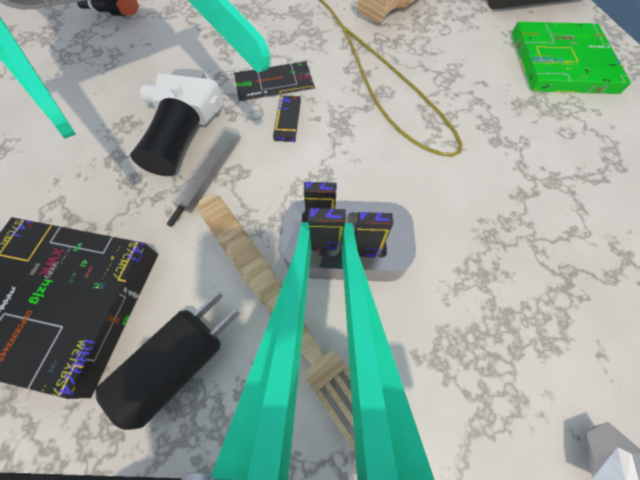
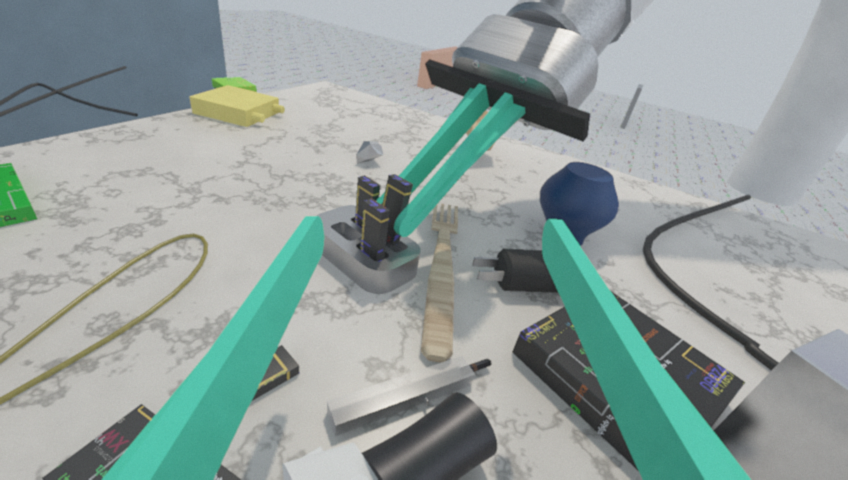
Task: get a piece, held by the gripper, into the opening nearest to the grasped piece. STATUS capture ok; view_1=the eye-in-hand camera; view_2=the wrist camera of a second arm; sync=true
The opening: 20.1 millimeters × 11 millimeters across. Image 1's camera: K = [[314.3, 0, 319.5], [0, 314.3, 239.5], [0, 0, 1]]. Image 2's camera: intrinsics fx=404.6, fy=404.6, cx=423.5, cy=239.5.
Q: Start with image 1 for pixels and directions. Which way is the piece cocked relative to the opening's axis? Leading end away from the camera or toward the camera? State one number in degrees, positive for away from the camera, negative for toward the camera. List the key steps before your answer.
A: Leading end at (326, 245)
30 mm back along its center line: (326, 222)
If it were straight, that would be at (327, 215)
The difference has a component of 7.5 px toward the camera
At about 2.08 px/mm, that's 7.5 / 2.08 = 3.6 mm
Its top leans asin(3.6 / 30) = 7° that way, so its leading end points away from the camera
So: 7

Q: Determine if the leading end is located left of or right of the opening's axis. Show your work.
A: Leading end at (326, 245), opening at (319, 245)
Gap along the axis ≈ 0.5 mm
Pushed straight in, it lands at (326, 245)
Its miss has a component of 7.1 px right
Scale that way ≈ 1.97 px/mm
Offset = 7.1 / 1.97 = 3.6 mm
So: Right
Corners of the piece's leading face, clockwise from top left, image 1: (312, 239), (341, 240), (341, 250), (311, 250)
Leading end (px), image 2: (387, 238)
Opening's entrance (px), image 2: (391, 242)
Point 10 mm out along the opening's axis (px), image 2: (393, 228)
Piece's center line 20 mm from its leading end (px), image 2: (394, 208)
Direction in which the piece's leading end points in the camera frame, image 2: [-0.23, 0.85, 0.47]
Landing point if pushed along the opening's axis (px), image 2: (387, 239)

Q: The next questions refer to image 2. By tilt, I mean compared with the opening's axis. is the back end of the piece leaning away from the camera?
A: yes

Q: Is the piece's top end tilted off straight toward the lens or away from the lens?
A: Away from the lens, 5 degrees.
